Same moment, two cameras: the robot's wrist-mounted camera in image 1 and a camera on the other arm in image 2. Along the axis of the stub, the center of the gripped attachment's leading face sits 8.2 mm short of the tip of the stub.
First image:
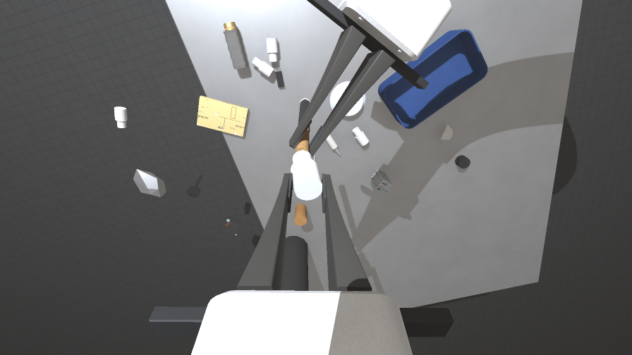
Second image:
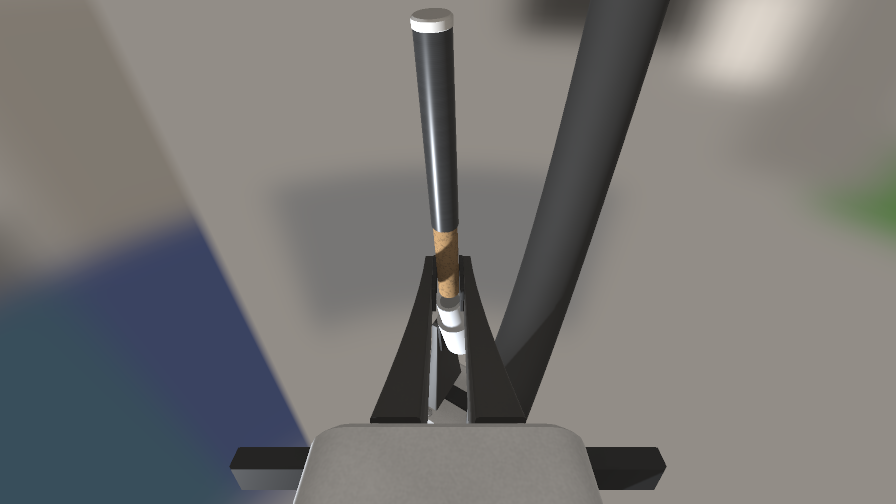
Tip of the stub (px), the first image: (302, 153)
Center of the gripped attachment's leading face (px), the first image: (302, 158)
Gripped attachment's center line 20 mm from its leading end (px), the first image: (305, 174)
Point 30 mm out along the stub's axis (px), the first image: (301, 174)
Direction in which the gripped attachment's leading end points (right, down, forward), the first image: [-0.15, -0.59, 0.79]
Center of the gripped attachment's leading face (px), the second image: (449, 299)
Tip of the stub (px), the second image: (449, 289)
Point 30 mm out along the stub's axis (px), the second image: (451, 324)
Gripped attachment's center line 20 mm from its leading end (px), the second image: (456, 322)
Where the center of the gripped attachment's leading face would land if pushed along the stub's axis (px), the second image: (449, 289)
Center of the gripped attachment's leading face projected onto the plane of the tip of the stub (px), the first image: (302, 153)
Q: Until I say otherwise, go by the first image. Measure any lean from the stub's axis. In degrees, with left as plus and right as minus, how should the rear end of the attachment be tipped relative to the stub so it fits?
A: +8°
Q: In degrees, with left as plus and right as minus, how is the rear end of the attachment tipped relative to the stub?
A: -8°
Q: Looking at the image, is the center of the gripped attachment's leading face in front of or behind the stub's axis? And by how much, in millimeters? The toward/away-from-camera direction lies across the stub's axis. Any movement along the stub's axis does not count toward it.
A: 0 mm
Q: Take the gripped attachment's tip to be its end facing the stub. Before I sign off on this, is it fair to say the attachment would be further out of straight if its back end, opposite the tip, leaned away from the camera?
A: Yes
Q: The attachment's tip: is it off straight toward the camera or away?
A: Toward, by 3°.
